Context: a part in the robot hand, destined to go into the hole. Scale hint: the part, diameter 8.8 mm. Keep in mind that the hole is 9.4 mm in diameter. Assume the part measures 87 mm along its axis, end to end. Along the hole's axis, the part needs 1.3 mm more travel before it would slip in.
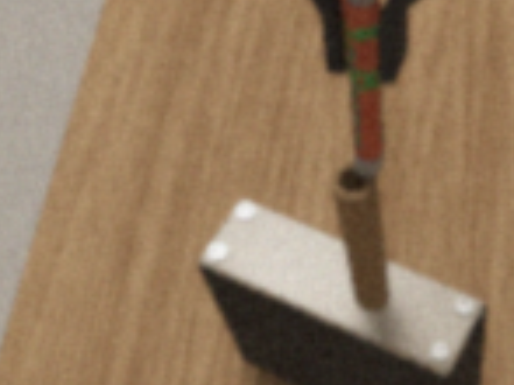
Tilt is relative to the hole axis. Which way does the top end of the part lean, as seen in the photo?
Right
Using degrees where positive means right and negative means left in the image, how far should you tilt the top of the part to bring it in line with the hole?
-3°
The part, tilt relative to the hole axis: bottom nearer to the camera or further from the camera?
further
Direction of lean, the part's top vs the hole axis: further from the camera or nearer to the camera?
nearer
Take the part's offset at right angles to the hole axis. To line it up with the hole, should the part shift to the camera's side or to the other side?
the camera's side
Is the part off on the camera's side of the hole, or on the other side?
the other side
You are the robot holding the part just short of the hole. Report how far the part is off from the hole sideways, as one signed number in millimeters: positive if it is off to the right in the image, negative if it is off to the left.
+5.0 mm
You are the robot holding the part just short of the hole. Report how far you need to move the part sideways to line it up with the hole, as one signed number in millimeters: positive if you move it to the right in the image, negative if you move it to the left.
-5.0 mm
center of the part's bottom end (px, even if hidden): (369, 165)
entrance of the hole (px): (354, 179)
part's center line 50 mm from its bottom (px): (364, 51)
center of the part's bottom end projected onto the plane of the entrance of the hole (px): (369, 167)
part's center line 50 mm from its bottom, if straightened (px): (353, 46)
